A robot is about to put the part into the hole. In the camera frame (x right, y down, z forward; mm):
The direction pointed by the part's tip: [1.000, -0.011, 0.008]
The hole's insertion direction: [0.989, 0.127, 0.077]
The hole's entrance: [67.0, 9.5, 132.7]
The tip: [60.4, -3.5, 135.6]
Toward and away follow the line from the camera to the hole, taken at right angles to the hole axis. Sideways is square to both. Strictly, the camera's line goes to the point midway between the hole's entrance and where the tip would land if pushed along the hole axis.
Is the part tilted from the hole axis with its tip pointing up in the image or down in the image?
up

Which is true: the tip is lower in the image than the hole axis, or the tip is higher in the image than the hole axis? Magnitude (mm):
higher, 11.9 mm

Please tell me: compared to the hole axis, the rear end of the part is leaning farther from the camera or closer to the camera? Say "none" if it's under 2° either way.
farther

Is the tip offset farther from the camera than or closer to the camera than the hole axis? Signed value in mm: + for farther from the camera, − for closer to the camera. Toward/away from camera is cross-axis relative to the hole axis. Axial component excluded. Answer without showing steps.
+4.0
